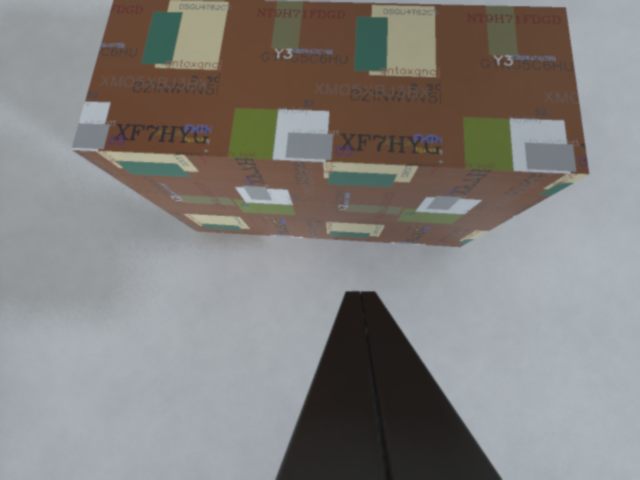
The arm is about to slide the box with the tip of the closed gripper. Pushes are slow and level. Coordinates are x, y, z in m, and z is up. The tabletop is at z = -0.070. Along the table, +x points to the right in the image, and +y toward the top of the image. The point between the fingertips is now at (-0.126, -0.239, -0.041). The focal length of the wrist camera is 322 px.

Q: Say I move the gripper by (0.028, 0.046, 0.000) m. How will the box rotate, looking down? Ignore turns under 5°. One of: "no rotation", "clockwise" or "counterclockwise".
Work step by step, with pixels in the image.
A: The push goes from (359, 297) to (430, 174).
In the image, it goes mostly up.
The center of mass is at (328, 151). Projected to the push's height, it's at (328, 162).
The push's line passes right of the center of mass.
Pushing up, right of the center of mass, turns it counterclockwise.
Answer: counterclockwise

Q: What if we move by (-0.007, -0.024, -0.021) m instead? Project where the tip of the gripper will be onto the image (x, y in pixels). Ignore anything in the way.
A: (338, 362)

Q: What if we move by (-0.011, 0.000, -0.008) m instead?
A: (328, 298)

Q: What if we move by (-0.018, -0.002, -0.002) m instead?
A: (310, 303)

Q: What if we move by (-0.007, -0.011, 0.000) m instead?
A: (339, 328)

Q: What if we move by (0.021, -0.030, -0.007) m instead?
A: (423, 386)

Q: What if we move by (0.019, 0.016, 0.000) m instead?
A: (410, 252)
